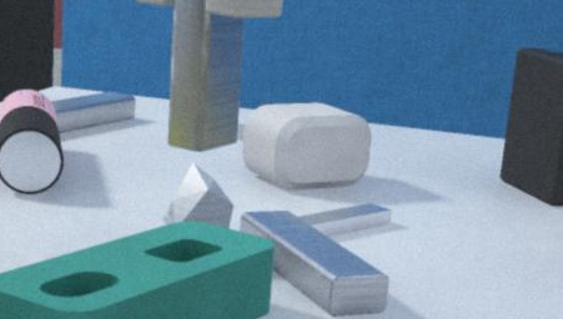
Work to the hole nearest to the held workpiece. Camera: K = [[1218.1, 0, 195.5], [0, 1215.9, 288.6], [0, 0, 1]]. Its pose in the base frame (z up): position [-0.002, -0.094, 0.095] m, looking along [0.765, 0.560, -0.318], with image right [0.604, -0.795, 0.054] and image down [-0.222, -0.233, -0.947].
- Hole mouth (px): (184, 250)
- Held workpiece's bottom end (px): (202, 144)
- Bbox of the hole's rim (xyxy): [139, 237, 227, 263]
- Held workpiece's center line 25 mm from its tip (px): (208, 29)
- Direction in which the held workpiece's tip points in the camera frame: [-0.05, 0.95, 0.31]
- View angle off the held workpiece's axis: 78.5 deg
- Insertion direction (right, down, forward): [-0.05, 0.95, 0.32]
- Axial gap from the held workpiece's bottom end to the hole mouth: 23.6 mm
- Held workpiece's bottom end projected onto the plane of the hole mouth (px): (196, 246)
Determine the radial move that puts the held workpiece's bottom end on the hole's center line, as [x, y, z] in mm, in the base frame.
[-4.5, 0.2, 0.0]
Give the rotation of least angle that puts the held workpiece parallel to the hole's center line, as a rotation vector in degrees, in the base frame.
[0, 0, 0]
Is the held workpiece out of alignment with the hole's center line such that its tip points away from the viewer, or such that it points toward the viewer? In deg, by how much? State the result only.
Toward, 0.2 deg
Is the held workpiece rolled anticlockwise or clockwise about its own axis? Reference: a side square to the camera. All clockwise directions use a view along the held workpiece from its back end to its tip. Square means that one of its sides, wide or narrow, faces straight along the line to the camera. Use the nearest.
Clockwise
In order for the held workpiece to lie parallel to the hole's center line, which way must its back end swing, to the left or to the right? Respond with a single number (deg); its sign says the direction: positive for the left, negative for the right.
-0.3
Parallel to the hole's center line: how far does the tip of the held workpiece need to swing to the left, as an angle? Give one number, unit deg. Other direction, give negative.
0.3
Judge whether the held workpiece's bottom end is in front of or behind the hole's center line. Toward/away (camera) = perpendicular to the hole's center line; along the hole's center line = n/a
Behind
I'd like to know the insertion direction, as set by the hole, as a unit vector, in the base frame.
[0.00, 0.00, -1.00]
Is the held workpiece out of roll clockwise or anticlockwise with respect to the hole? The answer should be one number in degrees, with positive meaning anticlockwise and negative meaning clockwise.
1.5
